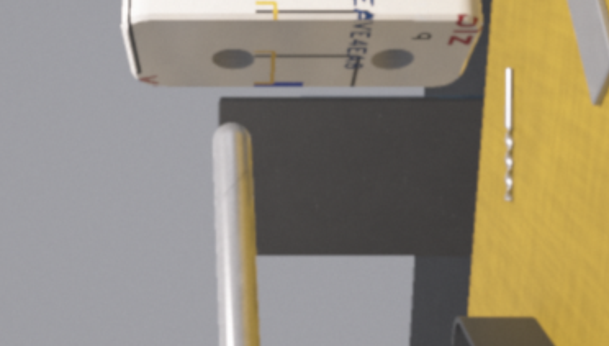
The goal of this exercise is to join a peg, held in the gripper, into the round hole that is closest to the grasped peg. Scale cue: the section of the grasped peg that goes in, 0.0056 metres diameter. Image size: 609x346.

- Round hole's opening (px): (233, 59)
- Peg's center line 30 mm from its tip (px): (239, 322)
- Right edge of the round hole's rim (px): (254, 59)
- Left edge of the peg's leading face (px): (222, 125)
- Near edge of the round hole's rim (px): (233, 48)
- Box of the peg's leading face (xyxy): [222, 121, 239, 128]
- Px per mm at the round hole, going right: 6.6

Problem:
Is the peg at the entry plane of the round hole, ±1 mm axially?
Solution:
No
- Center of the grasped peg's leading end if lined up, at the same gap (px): (232, 125)
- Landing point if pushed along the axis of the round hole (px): (231, 59)

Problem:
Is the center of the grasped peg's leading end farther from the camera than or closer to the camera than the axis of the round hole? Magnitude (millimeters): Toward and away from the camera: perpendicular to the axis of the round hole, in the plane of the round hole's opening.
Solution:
Closer, 0.1 mm

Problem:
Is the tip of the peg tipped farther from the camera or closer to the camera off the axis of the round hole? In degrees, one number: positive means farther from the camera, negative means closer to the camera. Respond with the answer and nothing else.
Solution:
0

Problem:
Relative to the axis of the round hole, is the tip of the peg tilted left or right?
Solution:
Left

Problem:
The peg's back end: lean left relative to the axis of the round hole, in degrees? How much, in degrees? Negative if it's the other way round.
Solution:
-3
